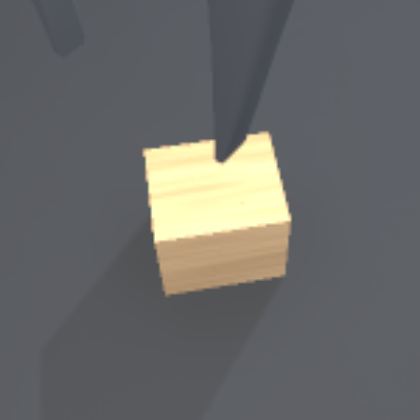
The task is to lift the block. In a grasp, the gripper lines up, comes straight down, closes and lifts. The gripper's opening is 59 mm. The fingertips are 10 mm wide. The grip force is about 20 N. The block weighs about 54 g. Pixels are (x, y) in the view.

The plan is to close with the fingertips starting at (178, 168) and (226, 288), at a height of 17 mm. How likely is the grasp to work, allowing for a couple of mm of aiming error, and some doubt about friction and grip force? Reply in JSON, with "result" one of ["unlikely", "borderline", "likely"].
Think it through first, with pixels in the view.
Way in: clear.
The fingers overlap it by 27 mm from their tips.
Width at the pads: 42 mm
Once gripped, the pads press on it about 10° from head-on.
Weight: about 54 g
Center of mass: (216, 214), 7 mm horizontally from the middle of where it's gripped
The pads can hold that.
Answer: {"result": "likely"}
